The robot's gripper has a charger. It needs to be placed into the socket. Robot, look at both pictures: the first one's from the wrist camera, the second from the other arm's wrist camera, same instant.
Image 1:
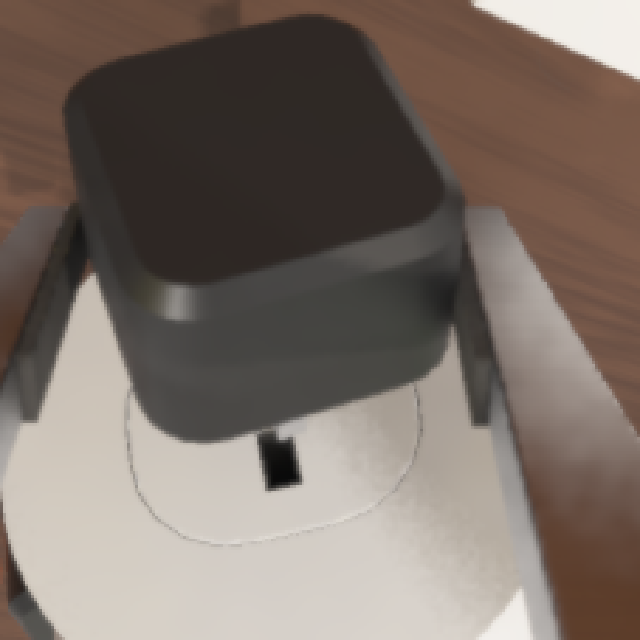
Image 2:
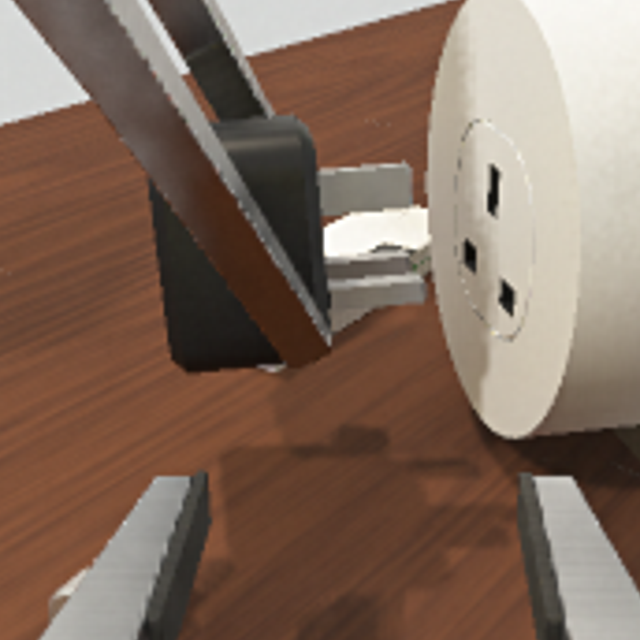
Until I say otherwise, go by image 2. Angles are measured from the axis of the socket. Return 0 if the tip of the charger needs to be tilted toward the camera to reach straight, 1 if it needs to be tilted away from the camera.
1

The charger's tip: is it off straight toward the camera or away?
Toward, by 9°.

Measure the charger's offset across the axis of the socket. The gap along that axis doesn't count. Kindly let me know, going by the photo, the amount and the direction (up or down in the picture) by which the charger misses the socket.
Up, 1.9 mm

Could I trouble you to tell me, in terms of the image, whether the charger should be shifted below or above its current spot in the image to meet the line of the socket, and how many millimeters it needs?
Below, 1.9 mm

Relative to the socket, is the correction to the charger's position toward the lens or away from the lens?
Toward the lens

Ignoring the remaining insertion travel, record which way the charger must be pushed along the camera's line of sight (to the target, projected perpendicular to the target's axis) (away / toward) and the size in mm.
Toward, 0.8 mm
